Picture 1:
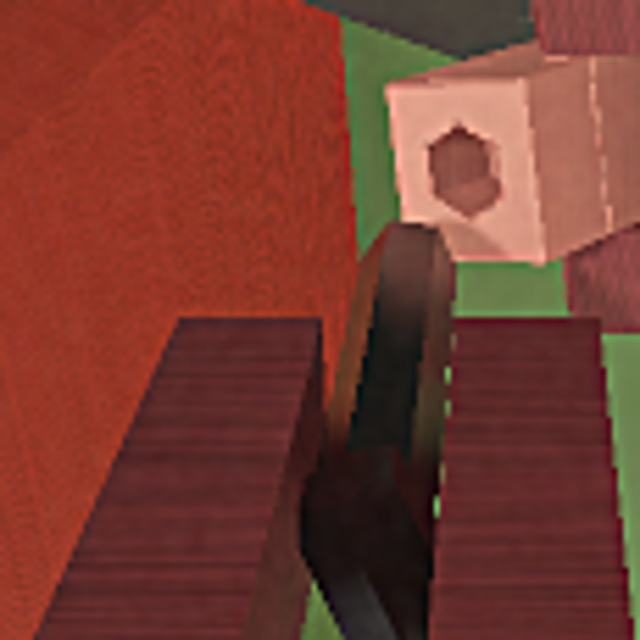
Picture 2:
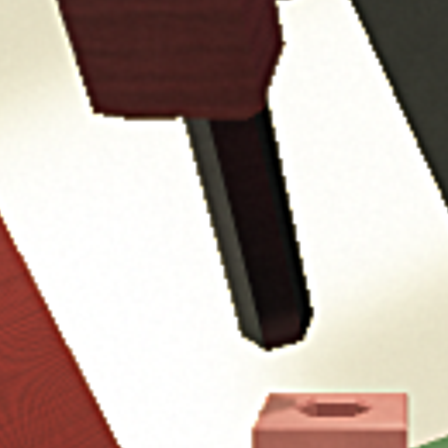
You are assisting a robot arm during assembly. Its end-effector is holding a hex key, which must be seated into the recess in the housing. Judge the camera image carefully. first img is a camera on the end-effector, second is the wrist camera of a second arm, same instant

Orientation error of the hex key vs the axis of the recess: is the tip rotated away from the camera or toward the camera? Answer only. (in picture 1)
away
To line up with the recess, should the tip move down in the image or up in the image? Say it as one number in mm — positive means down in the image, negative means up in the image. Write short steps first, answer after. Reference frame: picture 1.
Tip at [409, 260], recess at [461, 172]
Gap along the axis ≈ 7.2 mm
Pushed straight in, it lands at [465, 238]
Its miss has a component of 62.5 px down in the image
Scale that way ≈ 13.36 px/mm
Offset = 62.5 / 13.36 = 4.7 mm
So: -4.7
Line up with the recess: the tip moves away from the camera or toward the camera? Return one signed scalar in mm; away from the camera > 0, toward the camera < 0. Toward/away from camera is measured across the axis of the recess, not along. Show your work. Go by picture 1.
Picture 1: tip at [409, 260], recess at [461, 172]
Picture 2: tip at [278, 328], recess at [334, 406]
Let g be the gap along the axis, d the offset away from picture 1's camera, and s the offset downward in picture 1
s ≈ 4.7 mm
In picture 1 it looks 5.7 mm out along the axis: 0.6 g + 0.8 d - 0.02 s = 5.7
In picture 2 it looks 7.2 mm out along the axis: 0.97 g + 0.23 d - 0.06 s = 7.2
Solving: g = 7.3 mm, d = 1.8 mm
So: -1.8
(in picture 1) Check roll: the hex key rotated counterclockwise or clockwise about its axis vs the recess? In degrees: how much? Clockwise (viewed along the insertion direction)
counterclockwise, 15°
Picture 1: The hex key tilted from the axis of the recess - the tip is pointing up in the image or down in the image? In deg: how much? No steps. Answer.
up, 15°
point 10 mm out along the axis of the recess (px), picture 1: [382, 201]
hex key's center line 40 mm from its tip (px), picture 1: [374, 489]
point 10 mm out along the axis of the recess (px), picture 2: [332, 299]
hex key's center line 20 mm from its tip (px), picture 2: [235, 147]
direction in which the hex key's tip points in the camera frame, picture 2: [0.10, 0.70, 0.70]
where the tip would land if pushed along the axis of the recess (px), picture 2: [280, 405]
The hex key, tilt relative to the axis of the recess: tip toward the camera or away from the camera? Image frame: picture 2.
away
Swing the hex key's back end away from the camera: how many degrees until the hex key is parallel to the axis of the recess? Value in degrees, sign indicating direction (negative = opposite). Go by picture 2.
32
